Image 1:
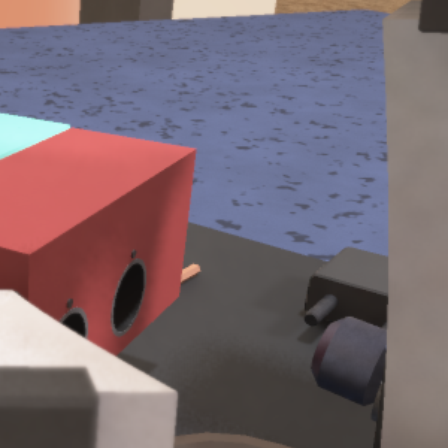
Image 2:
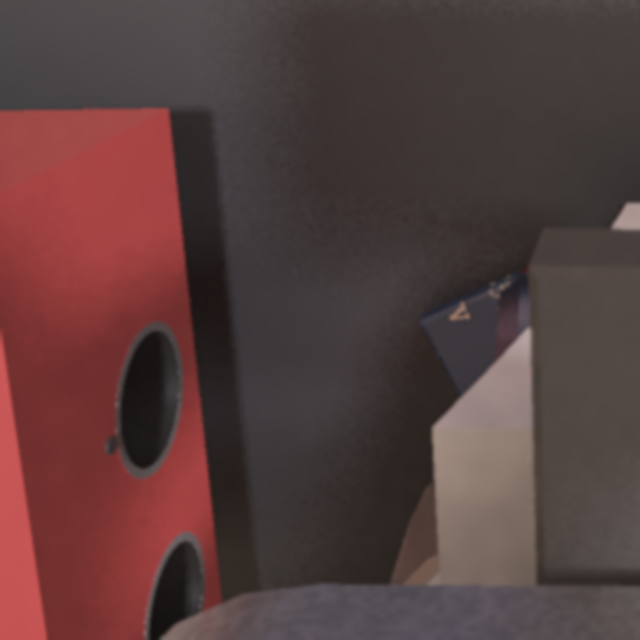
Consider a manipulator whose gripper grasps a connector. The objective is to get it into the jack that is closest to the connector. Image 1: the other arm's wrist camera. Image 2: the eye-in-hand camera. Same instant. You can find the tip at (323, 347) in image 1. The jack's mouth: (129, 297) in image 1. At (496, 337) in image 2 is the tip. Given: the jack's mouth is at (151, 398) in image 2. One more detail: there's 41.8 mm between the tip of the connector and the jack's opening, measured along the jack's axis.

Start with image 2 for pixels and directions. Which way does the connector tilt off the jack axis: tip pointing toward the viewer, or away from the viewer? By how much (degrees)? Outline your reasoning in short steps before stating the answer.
If it were straight, the connector would be seen about 83° from end-on
It's seen about 90° from end-on
Its back end leans 90 - 83 = 7° away from the viewer, so its tip points toward the viewer
Answer: Toward, 7°
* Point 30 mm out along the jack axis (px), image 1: (259, 334)
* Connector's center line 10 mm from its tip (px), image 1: (371, 366)
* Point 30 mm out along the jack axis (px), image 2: (401, 388)
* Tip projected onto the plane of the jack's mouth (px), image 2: (152, 349)
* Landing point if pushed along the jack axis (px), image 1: (138, 295)
